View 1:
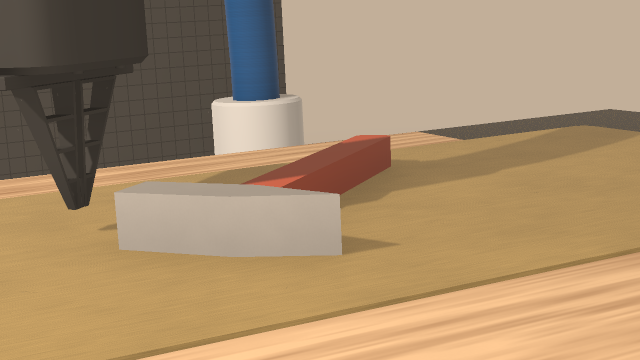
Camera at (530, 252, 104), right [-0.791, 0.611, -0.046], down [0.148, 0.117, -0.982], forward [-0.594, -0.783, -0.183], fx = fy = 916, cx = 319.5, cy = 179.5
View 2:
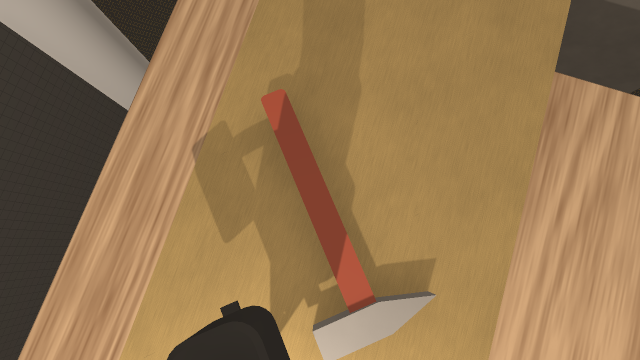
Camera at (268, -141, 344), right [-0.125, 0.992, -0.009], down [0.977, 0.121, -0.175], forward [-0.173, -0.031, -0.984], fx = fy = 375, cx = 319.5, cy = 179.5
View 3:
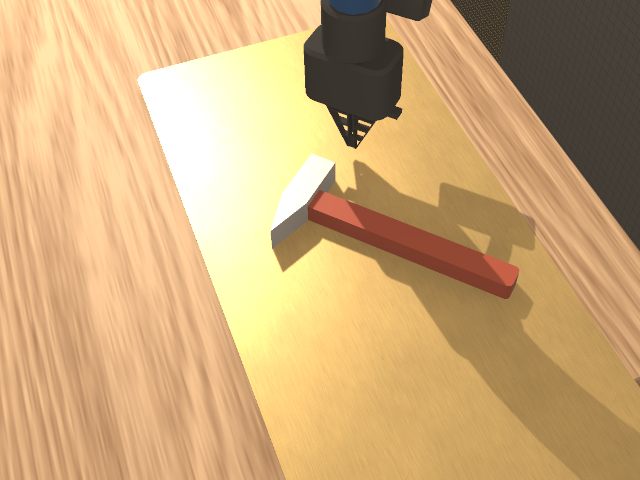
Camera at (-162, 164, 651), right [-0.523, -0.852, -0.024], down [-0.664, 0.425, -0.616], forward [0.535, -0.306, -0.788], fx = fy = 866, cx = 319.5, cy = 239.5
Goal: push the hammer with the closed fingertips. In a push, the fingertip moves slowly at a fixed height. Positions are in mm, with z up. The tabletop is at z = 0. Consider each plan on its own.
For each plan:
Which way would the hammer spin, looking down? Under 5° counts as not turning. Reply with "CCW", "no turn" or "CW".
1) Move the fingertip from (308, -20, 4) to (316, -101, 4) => CCW
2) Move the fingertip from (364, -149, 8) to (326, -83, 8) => CCW
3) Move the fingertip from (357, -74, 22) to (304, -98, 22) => CCW
